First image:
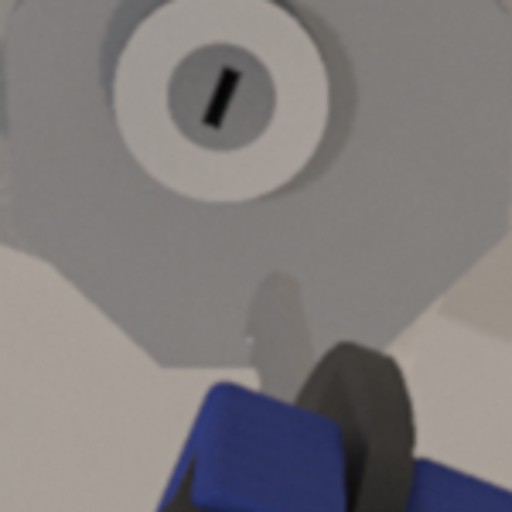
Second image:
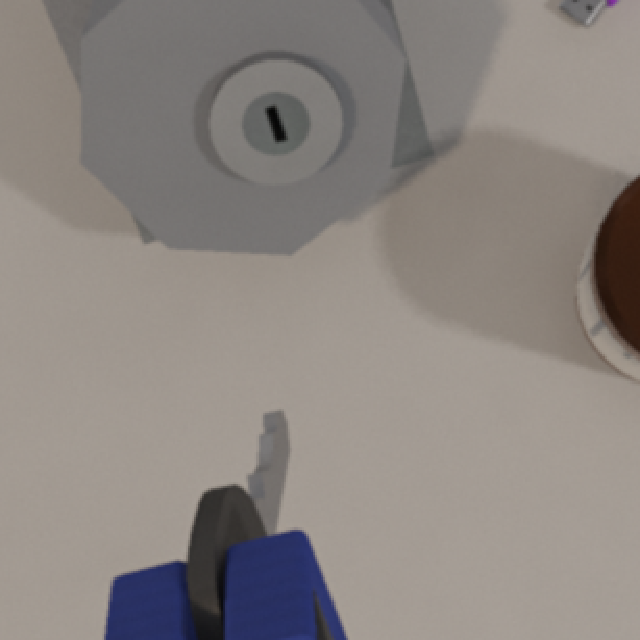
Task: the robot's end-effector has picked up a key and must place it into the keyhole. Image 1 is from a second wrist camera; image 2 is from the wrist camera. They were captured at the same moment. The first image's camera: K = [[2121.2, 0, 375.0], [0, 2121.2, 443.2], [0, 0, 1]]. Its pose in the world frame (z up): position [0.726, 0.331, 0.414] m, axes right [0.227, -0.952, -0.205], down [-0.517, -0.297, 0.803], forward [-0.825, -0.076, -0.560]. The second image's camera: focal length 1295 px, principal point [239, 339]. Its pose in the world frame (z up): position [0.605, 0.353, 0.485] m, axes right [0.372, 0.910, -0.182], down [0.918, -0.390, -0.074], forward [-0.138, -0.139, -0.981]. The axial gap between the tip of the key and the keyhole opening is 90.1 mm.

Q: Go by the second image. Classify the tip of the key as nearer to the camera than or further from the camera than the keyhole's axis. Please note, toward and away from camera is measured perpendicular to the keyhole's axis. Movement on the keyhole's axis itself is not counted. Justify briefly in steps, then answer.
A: Tip at [277, 417], keyhole at [276, 124]
Gap along the axis ≈ 90.1 mm
Pushed straight in, it lands at [260, 149]
Its miss has a component of 23.6 px further from the camera
Scale that way ≈ 4.86 px/mm
Offset = 23.6 / 4.86 = 4.9 mm
=> Further

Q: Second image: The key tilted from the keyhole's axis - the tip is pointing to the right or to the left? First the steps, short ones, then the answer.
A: Tip at [277, 417]
20 mm back along its center line: [260, 506]
If it were straight, that would be at [284, 512]
The difference has a component of 22.9 px to the left
At about 8.31 px/mm, that's 22.9 / 8.31 = 2.8 mm
Its back end leans asin(2.8 / 20) = 8° that way, so its tip points to the right
=> Right

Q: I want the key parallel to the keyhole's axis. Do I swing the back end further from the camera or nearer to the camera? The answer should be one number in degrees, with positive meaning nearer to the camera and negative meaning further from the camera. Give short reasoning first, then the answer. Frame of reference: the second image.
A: If it were straight, the key would be seen about 35° from end-on
It's seen about 33° from end-on
Its back end leans 35 - 33 = 2° nearer to the camera, so its tip points further from the camera
=> -2
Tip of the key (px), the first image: [265, 297]
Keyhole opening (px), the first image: [221, 97]
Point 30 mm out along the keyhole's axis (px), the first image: [214, 153]
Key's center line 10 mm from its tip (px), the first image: [275, 351]
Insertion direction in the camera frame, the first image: [-0.04, -0.35, 0.94]
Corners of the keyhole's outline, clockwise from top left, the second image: [264, 108], [276, 104], [287, 139], [276, 143]
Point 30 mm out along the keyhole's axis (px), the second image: [282, 191]
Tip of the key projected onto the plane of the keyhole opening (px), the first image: [269, 82]

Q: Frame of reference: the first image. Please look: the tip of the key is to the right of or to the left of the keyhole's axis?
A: Right

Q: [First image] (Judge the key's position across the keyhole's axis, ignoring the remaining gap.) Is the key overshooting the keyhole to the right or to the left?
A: right
